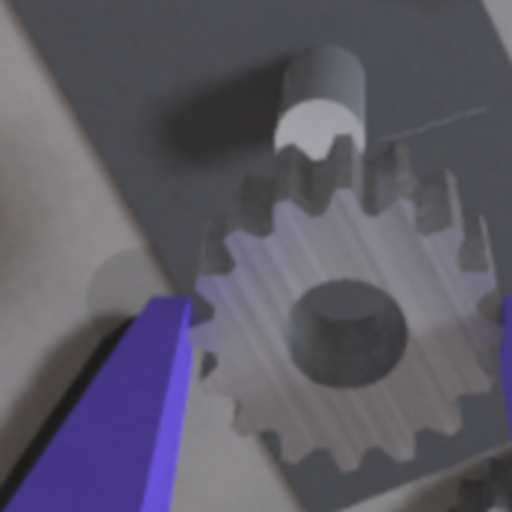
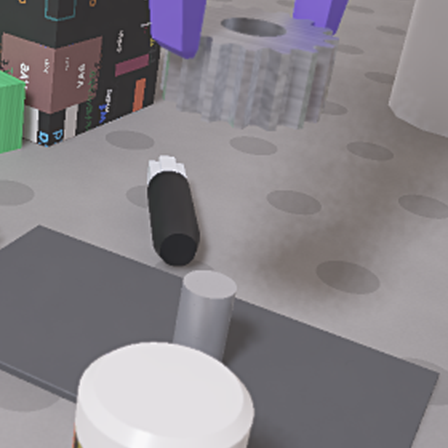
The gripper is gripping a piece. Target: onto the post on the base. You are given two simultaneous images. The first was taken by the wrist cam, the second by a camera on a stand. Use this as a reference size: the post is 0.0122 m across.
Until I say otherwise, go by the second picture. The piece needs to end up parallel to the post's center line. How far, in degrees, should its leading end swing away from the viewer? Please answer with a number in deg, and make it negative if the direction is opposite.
-1
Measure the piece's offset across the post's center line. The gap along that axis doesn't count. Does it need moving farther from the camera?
Yes.
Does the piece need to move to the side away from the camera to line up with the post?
Yes
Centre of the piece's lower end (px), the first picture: [345, 269]
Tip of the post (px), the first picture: [319, 141]
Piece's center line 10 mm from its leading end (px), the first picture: [345, 313]
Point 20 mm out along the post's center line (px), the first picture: [314, 202]
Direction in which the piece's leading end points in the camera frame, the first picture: [0.00, -0.33, 0.94]
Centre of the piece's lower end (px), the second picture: [241, 100]
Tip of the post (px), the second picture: [210, 283]
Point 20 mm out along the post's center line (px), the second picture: [224, 204]
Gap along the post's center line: 45.5 mm
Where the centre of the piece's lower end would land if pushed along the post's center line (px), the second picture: [205, 295]
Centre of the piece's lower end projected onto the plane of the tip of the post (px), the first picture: [351, 117]
